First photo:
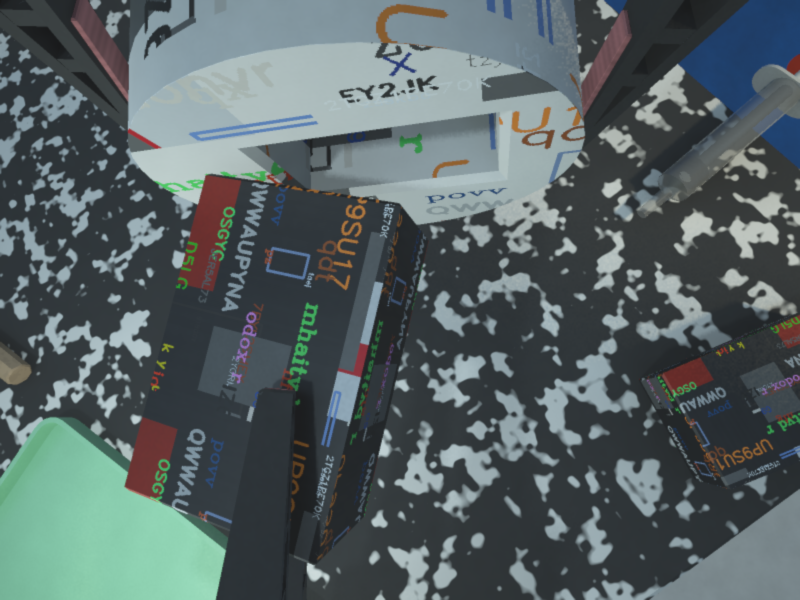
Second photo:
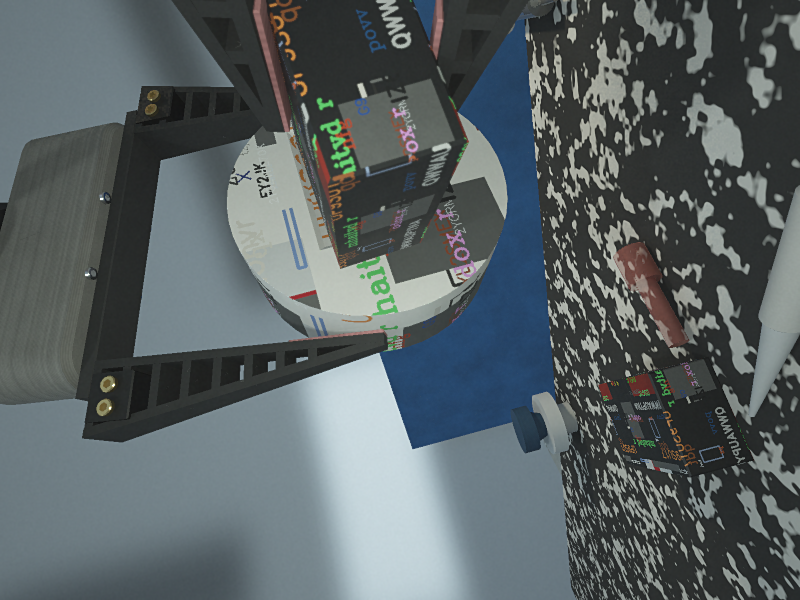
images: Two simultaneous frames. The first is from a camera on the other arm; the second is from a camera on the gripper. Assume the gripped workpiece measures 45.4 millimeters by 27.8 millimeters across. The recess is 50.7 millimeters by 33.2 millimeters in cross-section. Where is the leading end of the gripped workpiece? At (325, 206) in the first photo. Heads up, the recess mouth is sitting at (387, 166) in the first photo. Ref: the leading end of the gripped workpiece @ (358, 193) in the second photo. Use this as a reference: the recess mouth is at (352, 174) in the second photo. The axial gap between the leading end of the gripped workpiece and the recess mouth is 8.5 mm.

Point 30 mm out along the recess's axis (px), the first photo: (392, 295)
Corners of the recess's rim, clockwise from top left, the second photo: (292, 133), (376, 114), (417, 220), (324, 244)
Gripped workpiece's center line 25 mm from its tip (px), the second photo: (358, 160)
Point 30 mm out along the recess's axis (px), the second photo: (345, 110)
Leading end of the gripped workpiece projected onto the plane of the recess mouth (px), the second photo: (359, 208)
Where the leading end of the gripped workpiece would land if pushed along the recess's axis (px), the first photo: (324, 171)
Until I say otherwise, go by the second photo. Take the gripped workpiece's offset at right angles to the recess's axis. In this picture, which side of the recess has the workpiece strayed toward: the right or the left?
It has strayed toward the right.
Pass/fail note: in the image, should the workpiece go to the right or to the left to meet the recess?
To the left
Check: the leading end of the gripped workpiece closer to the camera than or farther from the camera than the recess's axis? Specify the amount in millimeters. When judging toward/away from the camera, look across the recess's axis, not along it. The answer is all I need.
15.0 mm closer
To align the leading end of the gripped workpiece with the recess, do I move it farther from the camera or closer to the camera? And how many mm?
15.0 mm farther
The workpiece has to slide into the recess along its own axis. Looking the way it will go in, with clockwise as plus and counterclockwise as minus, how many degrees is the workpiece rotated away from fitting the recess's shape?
-3°
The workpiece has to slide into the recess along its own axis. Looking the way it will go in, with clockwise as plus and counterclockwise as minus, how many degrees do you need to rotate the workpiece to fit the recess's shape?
+3°
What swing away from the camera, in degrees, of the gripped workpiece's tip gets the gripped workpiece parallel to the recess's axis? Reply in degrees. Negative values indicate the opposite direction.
-16
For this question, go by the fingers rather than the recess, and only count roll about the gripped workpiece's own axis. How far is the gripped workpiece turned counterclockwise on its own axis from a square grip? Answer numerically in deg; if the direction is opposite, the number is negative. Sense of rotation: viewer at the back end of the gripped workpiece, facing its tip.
21
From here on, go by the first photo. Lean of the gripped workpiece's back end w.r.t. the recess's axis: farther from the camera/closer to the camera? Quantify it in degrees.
4 deg farther
